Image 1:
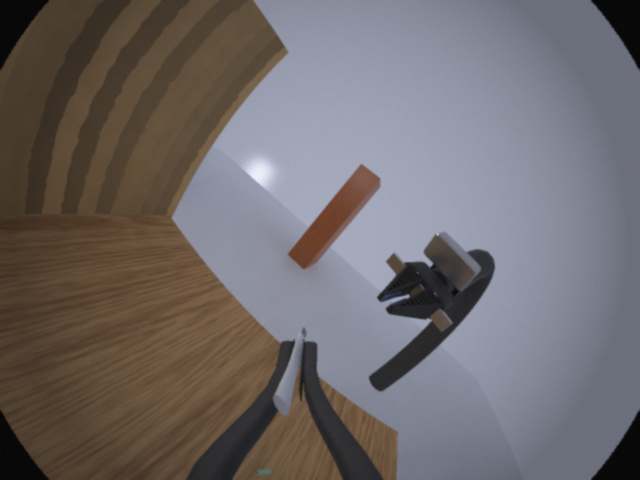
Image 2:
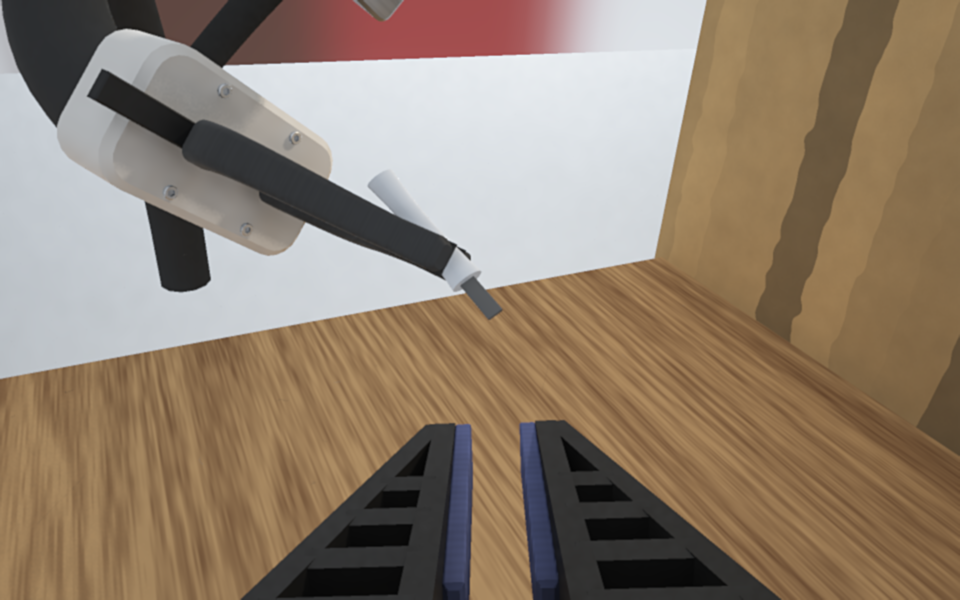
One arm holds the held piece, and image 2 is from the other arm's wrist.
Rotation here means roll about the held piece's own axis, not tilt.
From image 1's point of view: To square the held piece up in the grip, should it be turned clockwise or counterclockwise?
Clockwise

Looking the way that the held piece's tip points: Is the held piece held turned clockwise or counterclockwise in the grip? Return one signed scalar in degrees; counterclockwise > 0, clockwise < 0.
18.8

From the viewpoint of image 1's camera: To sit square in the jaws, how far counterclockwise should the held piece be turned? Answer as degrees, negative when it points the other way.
-18.8

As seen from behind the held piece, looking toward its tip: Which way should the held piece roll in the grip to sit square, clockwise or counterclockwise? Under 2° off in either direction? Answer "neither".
Clockwise
